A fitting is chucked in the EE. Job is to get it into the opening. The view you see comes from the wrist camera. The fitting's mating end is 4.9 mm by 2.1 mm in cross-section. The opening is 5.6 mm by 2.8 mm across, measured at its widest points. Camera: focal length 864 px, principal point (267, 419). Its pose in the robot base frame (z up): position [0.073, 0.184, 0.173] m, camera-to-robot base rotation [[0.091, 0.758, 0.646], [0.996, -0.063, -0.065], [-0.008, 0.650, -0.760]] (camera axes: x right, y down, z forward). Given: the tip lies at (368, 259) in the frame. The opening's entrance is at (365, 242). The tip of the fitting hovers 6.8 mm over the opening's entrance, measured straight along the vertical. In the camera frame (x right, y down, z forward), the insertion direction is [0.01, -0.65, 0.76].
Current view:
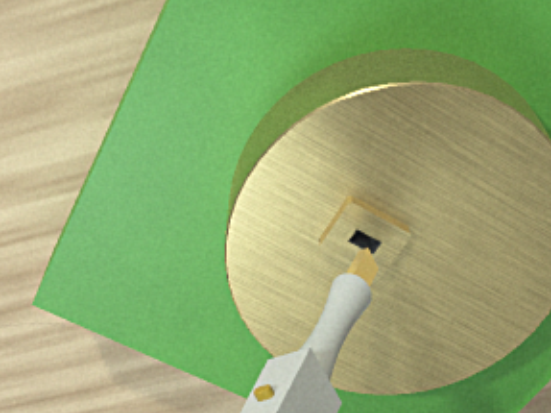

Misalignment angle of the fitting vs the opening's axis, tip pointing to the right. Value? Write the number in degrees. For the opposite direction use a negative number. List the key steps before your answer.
Tip at (368, 259)
30 mm back along its center line: (325, 342)
If it were straight, that would be at (382, 349)
The difference has a component of 55.6 px to the left
At about 5.88 px/mm, that's 55.6 / 5.88 = 9.5 mm
Its back end leans asin(9.5 / 30) = 18° that way, so its tip points to the right
=> 18

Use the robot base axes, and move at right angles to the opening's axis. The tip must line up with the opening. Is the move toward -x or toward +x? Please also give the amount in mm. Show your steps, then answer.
Move to the right ≈ -0.2 mm, along [-0.12, 0.99, 0.00]
Move further from the camera ≈ -0.2 mm, along [0.99, 0.12, 0.00]
x: -0.2 × -0.12 + -0.2 × 0.99 = -0.2 mm
=> 0.2 mm -x

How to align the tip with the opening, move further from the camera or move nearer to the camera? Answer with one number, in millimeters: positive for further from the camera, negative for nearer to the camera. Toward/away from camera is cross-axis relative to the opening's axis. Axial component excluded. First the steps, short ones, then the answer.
Tip at (368, 259), opening at (365, 242)
Gap along the axis ≈ 6.8 mm
Pushed straight in, it lands at (366, 242)
Its miss has a component of 0.9 px further from the camera
Scale that way ≈ 4.37 px/mm
Offset = 0.9 / 4.37 = 0.2 mm
=> -0.2

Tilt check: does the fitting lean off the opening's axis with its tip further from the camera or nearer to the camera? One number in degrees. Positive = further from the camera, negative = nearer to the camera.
5

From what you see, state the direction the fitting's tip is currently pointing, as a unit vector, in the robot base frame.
[0.04, 0.32, -0.95]

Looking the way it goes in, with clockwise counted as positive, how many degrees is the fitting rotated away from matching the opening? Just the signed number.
+30

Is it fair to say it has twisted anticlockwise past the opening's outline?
No

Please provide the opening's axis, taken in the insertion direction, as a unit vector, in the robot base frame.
[0.00, 0.00, -1.00]

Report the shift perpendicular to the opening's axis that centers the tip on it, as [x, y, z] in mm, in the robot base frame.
[-0.2, -0.2, 0.0]

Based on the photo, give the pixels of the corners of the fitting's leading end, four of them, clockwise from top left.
(358, 250), (367, 247), (378, 268), (369, 271)

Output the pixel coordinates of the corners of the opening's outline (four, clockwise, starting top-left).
(357, 230), (380, 242), (372, 253), (349, 241)

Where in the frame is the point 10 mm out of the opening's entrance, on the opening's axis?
(369, 267)

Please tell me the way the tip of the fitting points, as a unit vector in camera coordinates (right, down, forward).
[0.33, -0.61, 0.72]

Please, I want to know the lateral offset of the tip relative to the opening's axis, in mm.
0.3
